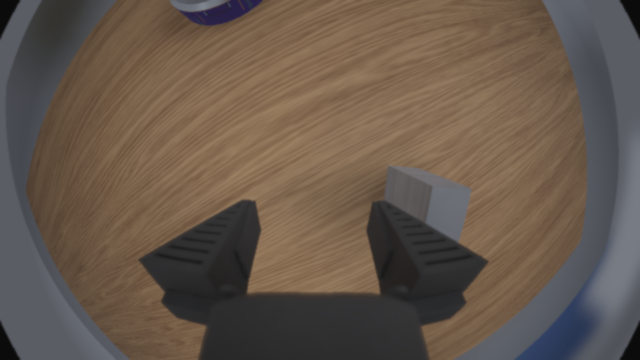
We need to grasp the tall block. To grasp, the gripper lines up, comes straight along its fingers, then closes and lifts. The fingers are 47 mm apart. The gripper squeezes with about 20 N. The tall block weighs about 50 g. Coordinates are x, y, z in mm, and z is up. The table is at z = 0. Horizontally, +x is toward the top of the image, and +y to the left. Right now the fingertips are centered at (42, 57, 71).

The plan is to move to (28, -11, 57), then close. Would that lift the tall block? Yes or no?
Yes

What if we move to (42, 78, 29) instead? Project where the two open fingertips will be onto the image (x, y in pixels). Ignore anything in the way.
(243, 190) and (318, 191)

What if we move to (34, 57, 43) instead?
(272, 210) and (356, 210)

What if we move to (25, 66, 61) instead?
(249, 239) and (343, 241)
